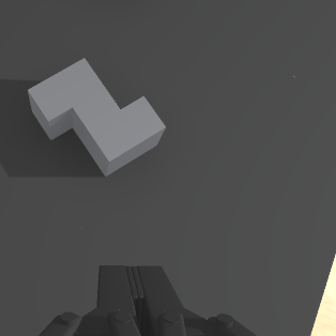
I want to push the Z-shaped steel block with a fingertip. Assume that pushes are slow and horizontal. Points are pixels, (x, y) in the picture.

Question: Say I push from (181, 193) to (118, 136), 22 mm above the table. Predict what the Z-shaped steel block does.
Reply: It slides along with almost no turn.
